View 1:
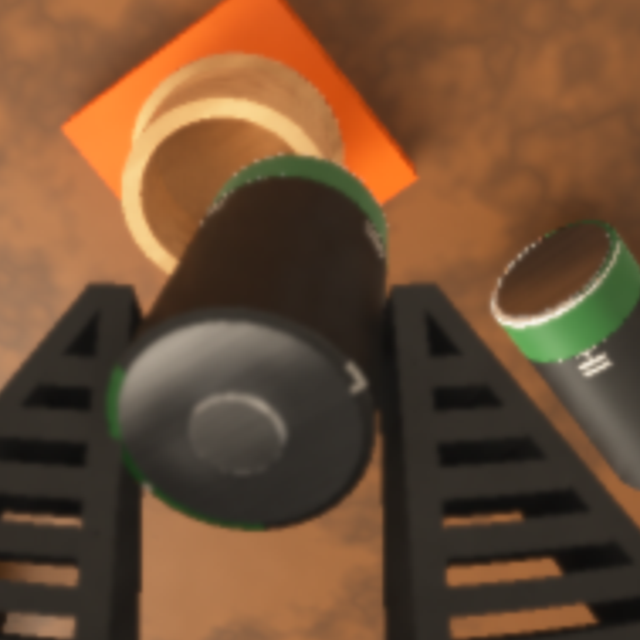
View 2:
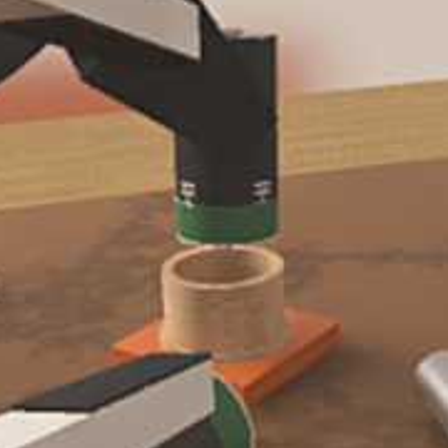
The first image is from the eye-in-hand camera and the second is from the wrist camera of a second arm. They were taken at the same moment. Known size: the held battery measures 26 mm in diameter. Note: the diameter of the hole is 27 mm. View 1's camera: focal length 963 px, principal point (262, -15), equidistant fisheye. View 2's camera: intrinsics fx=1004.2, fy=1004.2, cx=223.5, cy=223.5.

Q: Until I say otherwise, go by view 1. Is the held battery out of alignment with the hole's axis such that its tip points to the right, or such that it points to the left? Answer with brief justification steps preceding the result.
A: Tip at (296, 239)
50 mm back along its center line: (238, 429)
If it were straight, that would be at (278, 455)
The difference has a component of 44.3 px to the left
At about 10.57 px/mm, that's 44.3 / 10.57 = 4.2 mm
Its rear end leans asin(4.2 / 50) = 5° that way, so its tip points to the right
Answer: right

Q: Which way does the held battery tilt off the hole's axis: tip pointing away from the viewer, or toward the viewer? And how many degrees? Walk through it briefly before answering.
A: Tip at (296, 239)
50 mm back along its center line: (238, 429)
If it were straight, that would be at (278, 455)
The difference has a component of 17.6 px toward the viewer
At about 8.12 px/mm, that's 17.6 / 8.12 = 2.2 mm
Its rear end leans asin(2.2 / 50) = 3° that way, so its tip points away from the viewer
Answer: away, 3 deg

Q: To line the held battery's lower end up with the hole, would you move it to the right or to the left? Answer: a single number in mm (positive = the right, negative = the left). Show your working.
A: Tip at (296, 239), hole at (225, 199)
Gap along the axis ≈ 12.5 mm
Pushed straight in, it lands at (299, 205)
Its miss has a component of 74.2 px to the right
Scale that way ≈ 6.49 px/mm
Offset = 74.2 / 6.49 = 11.4 mm
Answer: -11.4
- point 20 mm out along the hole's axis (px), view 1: (210, 255)
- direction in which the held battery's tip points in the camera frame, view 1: [0.14, -0.12, 0.98]
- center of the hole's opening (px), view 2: (222, 265)
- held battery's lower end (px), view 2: (228, 235)
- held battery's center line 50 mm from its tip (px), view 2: (223, 35)
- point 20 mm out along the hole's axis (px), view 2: (217, 194)
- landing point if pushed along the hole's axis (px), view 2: (230, 280)
